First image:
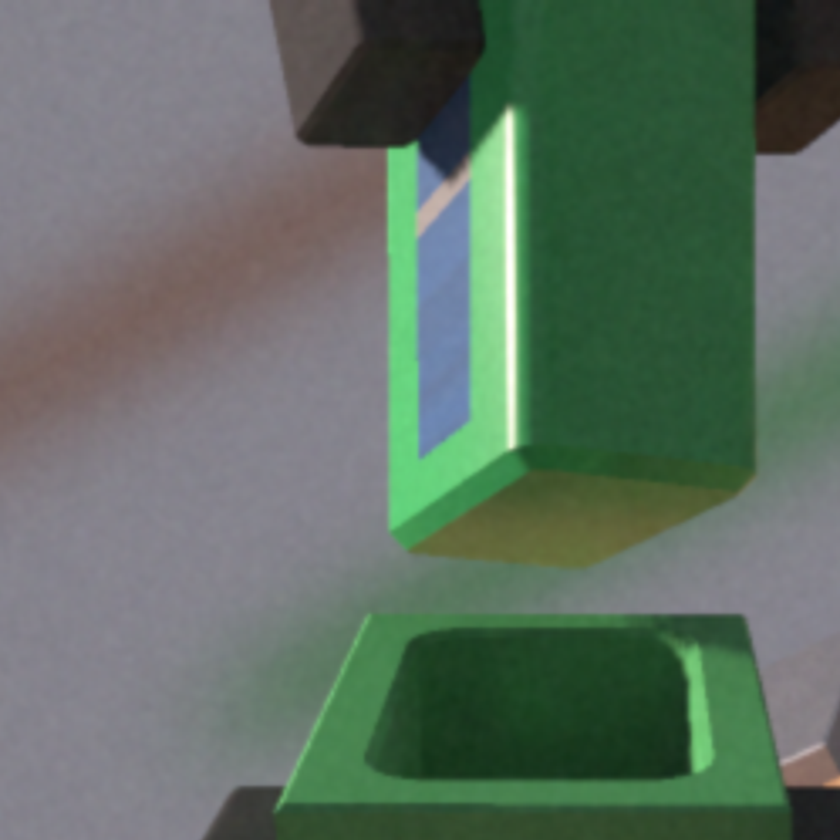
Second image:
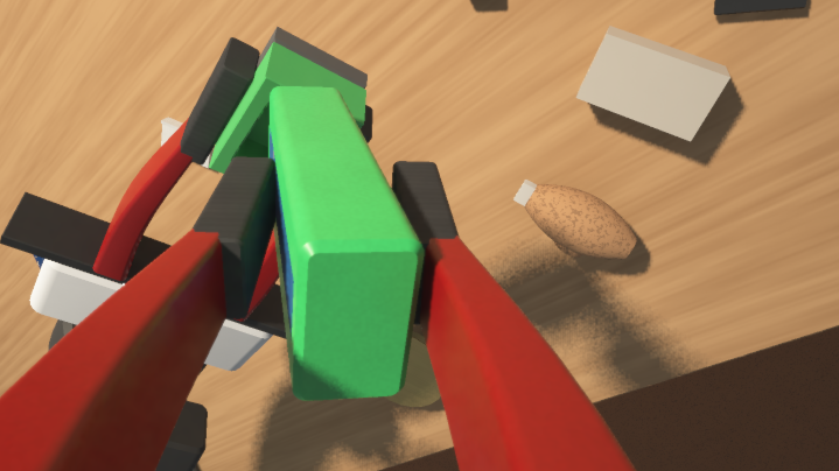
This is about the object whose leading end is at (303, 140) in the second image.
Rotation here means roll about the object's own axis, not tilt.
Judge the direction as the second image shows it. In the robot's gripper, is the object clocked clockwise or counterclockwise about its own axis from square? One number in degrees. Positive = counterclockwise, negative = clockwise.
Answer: -3
